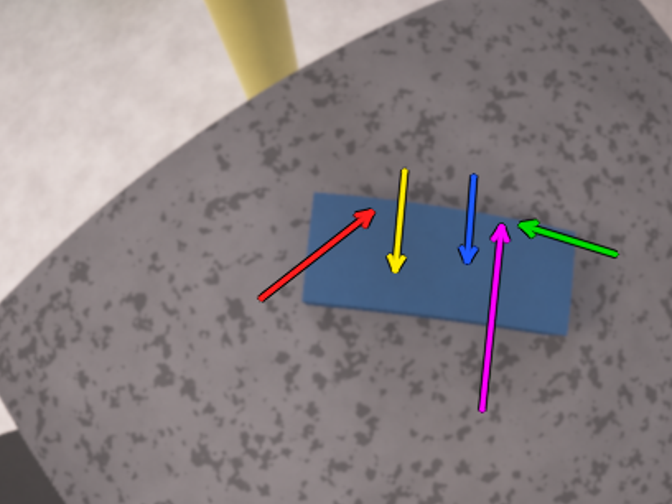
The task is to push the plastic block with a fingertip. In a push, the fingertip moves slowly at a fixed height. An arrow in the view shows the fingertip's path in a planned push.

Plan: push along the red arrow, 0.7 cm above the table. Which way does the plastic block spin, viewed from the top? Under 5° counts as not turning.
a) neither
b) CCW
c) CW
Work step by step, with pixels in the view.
The push goes from [261, 298] to [371, 212].
In the view, it goes mostly right.
The center of mass is at [440, 265].
The push's line passes above the center of mass.
Pushing right, above the center of mass, turns it clockwise.
Answer: c
